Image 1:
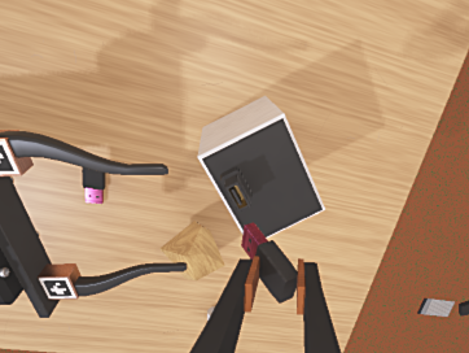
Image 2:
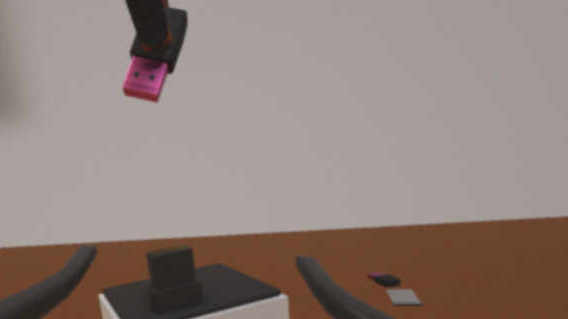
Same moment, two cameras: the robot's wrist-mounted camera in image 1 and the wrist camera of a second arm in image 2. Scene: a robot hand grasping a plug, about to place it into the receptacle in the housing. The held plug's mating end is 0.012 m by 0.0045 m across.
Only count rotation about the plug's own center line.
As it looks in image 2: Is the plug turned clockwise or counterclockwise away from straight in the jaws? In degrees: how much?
12° counterclockwise
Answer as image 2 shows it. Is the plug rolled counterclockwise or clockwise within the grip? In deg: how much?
12° counterclockwise
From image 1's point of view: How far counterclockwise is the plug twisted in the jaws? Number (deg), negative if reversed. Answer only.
-12
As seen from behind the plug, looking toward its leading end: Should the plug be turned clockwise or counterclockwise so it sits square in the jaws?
counterclockwise
